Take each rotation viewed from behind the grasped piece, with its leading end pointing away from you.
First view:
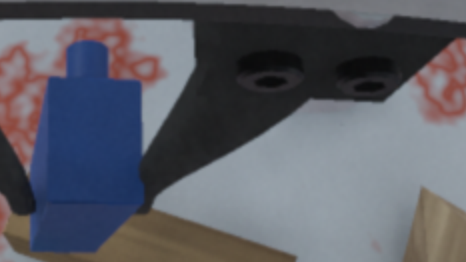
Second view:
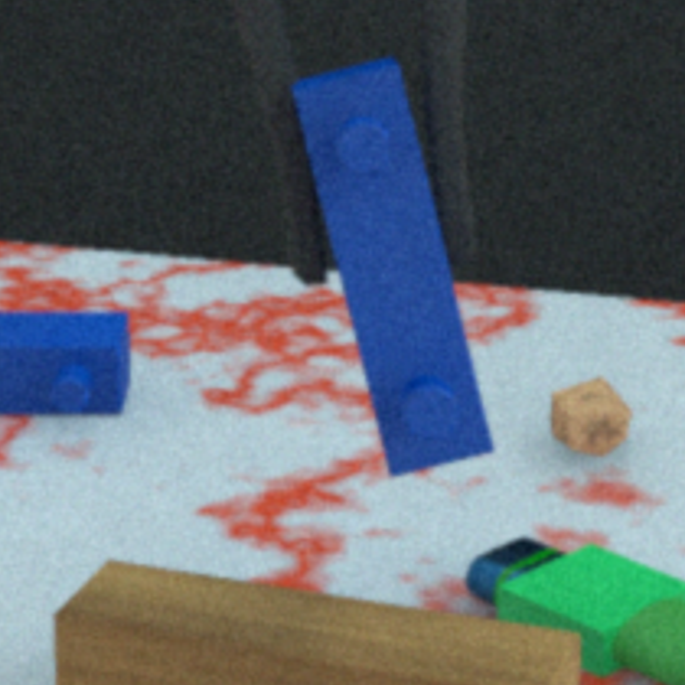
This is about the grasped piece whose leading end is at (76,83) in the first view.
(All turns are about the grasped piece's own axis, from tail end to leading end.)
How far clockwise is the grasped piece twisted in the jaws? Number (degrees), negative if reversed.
+6.5

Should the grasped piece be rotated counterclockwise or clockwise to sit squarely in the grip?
Counterclockwise
